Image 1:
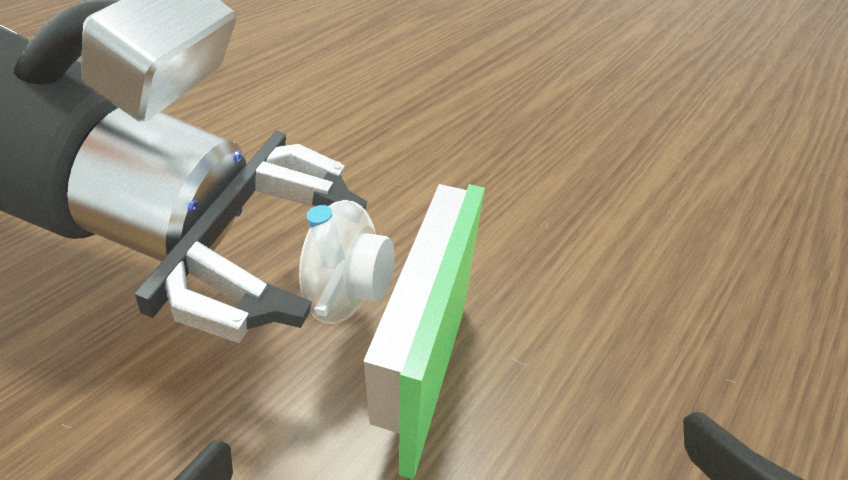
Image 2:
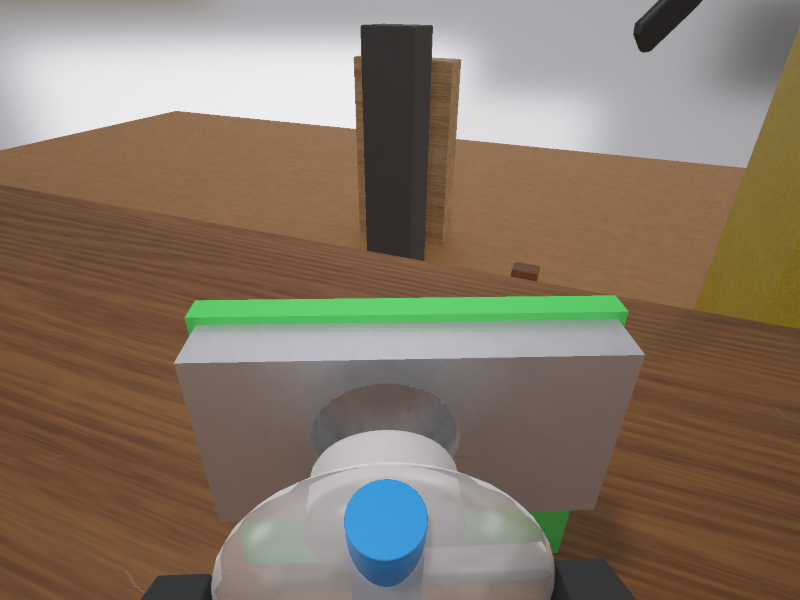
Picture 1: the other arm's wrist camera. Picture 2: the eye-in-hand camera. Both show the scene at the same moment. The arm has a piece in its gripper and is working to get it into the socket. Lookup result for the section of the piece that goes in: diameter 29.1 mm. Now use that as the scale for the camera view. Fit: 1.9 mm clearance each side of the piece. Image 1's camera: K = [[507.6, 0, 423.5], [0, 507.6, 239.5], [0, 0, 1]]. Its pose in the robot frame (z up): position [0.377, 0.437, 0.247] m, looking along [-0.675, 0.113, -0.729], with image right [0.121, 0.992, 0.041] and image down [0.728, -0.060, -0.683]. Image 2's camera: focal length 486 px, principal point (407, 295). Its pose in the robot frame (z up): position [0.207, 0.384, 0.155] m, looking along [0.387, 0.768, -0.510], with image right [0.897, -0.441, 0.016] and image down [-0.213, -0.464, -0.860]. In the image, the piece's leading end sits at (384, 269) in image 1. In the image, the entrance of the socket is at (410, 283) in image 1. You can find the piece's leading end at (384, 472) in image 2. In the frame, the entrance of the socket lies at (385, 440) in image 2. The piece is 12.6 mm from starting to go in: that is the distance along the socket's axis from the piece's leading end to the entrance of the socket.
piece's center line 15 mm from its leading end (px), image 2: (385, 548)

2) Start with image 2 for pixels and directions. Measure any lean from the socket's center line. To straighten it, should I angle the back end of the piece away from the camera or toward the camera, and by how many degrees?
Toward the camera, 7 degrees
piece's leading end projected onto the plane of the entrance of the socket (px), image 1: (411, 276)
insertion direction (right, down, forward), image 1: [0.96, 0.23, -0.16]

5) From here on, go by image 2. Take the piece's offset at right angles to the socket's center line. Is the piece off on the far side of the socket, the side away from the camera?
No

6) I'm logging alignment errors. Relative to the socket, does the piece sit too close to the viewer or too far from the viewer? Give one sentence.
It sits too close to the viewer.
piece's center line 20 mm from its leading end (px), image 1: (342, 262)
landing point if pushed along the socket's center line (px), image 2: (383, 426)
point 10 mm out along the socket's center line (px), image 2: (386, 477)

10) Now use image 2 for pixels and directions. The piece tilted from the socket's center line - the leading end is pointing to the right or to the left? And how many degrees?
0°
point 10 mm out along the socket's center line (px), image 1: (389, 277)
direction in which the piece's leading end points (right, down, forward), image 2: [-0.05, -0.61, 0.79]
